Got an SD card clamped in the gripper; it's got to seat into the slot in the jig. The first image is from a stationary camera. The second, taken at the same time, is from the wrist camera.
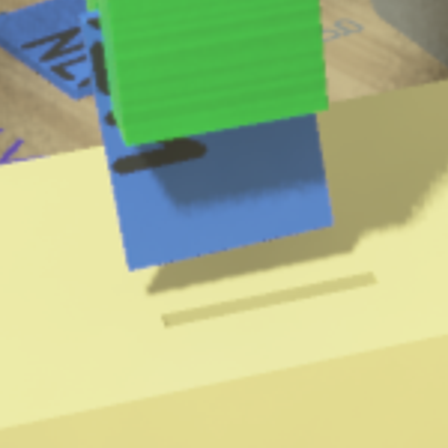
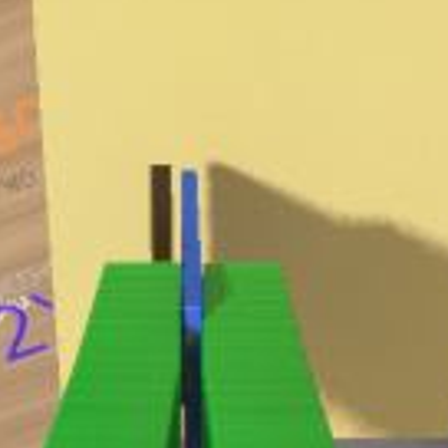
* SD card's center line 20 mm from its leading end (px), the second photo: (190, 331)
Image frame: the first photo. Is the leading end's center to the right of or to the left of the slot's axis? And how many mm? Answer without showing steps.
Left, 3.7 mm
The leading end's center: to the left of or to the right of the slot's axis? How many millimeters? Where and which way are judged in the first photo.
Left, 3.7 mm
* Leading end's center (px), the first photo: (230, 245)
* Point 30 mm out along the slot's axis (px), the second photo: (156, 376)
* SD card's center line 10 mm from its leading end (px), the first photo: (217, 169)
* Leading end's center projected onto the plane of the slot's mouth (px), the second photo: (188, 222)
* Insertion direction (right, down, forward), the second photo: [-0.02, -0.55, 0.83]
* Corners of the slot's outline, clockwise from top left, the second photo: (149, 165), (171, 165), (172, 311), (151, 311)
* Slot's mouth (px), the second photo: (161, 241)
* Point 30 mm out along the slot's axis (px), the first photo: (239, 67)
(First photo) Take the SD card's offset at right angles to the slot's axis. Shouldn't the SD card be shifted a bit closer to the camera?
Yes
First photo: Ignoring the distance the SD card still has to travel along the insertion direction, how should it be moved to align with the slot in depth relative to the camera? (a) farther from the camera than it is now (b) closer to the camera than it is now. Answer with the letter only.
b
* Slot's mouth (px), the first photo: (270, 299)
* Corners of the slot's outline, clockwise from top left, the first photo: (160, 314), (372, 271), (378, 283), (165, 327)
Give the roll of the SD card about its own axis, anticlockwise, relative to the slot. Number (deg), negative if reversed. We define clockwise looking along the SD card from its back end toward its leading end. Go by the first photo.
-0.3
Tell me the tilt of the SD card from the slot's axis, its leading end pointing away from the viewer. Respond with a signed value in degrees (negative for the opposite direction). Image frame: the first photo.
-0.9
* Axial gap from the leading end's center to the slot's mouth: 5.9 mm
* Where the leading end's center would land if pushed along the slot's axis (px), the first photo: (236, 289)
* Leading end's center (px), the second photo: (188, 245)
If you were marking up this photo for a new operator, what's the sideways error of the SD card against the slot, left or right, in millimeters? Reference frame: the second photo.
Right, 3.8 mm
